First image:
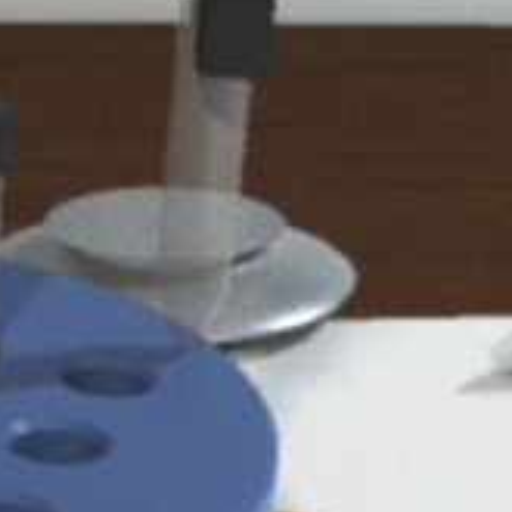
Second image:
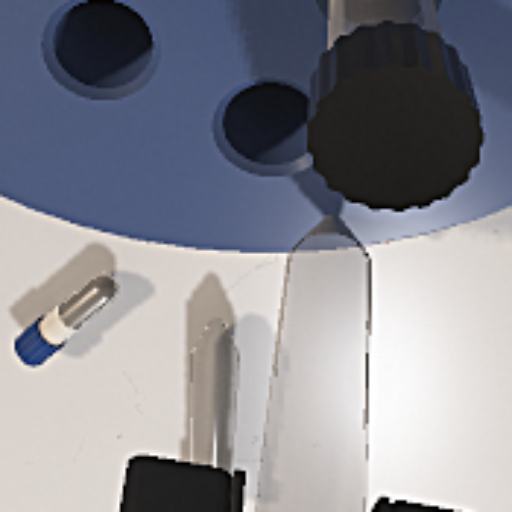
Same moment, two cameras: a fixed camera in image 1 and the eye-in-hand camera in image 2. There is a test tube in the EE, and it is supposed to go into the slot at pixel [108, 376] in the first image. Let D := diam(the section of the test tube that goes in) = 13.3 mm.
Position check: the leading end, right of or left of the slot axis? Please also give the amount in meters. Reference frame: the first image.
0.013 m right

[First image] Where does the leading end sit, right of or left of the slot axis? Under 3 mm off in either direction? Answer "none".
right

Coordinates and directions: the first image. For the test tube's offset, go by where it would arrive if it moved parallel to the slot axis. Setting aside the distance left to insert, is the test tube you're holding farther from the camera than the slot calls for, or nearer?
Farther

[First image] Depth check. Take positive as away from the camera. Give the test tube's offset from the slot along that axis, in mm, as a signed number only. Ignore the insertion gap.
+15

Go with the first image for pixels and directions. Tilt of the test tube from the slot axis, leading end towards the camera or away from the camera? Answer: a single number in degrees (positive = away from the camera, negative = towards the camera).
2

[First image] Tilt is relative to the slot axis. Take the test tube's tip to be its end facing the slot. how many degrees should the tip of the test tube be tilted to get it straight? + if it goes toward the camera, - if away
+2°

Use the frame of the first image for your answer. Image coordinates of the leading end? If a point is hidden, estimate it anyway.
x=185, y=344

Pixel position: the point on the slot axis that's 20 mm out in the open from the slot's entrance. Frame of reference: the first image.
x=117, y=266

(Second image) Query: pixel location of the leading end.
x=332, y=222

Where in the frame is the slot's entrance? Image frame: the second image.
x=270, y=129

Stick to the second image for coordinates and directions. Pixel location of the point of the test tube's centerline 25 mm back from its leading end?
x=324, y=324

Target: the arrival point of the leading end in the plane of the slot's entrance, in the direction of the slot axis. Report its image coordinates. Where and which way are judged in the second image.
x=332, y=217

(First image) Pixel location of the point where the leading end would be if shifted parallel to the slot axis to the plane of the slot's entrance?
x=185, y=350
